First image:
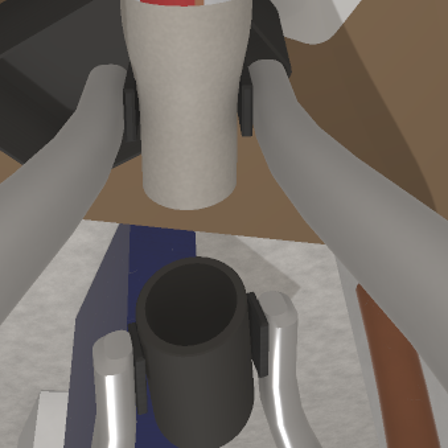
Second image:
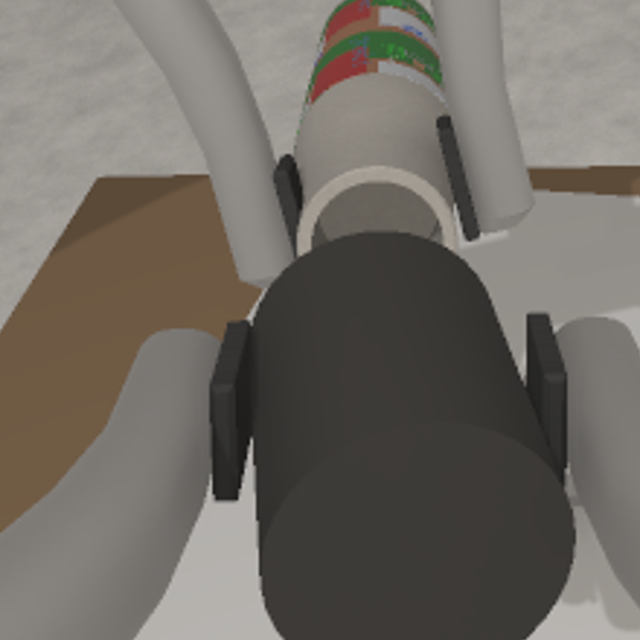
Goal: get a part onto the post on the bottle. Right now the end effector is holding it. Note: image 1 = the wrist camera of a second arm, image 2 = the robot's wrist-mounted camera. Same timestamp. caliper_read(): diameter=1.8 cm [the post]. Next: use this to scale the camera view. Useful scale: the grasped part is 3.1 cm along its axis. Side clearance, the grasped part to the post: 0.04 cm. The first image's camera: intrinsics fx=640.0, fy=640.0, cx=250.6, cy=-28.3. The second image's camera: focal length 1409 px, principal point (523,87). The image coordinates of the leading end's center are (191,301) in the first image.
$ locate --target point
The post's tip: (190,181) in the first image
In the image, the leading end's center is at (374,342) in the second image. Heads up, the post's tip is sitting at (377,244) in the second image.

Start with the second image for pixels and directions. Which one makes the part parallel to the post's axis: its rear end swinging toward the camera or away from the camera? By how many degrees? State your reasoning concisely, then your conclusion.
Leading end at (374,342)
30 mm back along its center line: (419,549)
If it were straight, that would be at (371,503)
The difference has a component of 49.7 px away from the camera
At about 12.72 px/mm, that's 49.7 / 12.72 = 3.9 mm
Its rear end leans asin(3.9 / 30) = 7° that way, so its leading end points toward the camera
Answer: toward, 7°

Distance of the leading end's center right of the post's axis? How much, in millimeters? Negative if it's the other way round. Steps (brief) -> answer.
Leading end at (374,342), post at (377,244)
Gap along the axis ≈ 28.2 mm
Pushed straight on, it lands at (375,245)
Its miss has a component of 2.0 px left
Scale that way ≈ 9.01 px/mm
Offset = 2.0 / 9.01 = 0.2 mm
Answer: -0.2

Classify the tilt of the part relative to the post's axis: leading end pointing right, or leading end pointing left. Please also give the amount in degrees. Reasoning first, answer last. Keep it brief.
Leading end at (374,342)
30 mm back along its center line: (419,549)
If it were straight, that would be at (371,503)
The difference has a component of 49.0 px right
At about 13.97 px/mm, that's 49.0 / 13.97 = 3.5 mm
Its rear end leans asin(3.5 / 30) = 7° that way, so its leading end points left
Answer: left, 7°
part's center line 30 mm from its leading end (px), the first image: (203,392)
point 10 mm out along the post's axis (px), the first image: (190,225)
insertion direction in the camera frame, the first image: [0.01, -0.96, -0.28]
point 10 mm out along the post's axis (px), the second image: (377,275)
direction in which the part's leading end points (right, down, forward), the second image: [-0.21, -0.33, 0.92]
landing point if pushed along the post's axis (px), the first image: (189,181)

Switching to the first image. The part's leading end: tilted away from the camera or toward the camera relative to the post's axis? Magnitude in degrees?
toward, 9°

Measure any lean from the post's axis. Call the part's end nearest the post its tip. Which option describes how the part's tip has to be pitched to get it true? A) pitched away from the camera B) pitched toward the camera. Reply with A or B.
A
